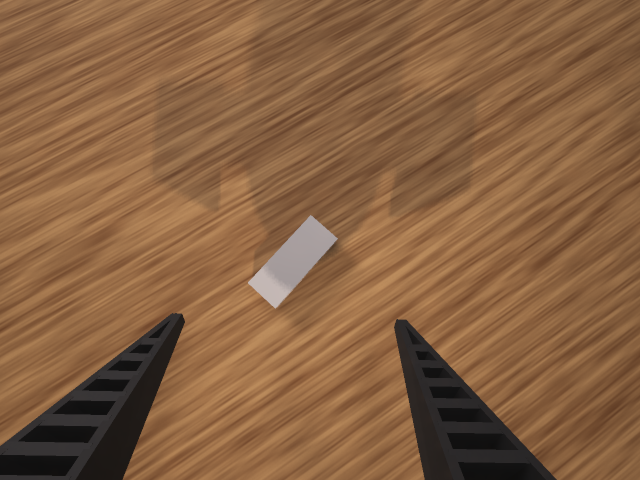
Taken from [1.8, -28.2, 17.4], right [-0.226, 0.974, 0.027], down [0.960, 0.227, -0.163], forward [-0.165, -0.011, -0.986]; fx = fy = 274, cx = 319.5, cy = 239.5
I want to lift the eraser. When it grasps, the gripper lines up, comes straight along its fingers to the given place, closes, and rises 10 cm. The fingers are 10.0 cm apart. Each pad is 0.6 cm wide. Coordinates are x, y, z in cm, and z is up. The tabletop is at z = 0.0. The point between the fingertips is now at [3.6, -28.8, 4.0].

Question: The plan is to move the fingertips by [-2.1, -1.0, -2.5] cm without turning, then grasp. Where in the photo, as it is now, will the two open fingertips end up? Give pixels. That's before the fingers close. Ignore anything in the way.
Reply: [198, 271] and [372, 276]

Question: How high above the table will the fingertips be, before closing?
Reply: 1.5 cm

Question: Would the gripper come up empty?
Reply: Yes

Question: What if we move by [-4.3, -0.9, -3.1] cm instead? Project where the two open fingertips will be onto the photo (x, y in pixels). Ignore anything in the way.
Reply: [214, 237] and [378, 243]

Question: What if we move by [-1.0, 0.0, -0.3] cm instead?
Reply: [192, 296] and [397, 302]

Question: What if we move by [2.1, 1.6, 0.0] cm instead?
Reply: [203, 372] and [420, 377]

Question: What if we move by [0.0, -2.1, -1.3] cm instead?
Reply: [155, 305] and [348, 310]
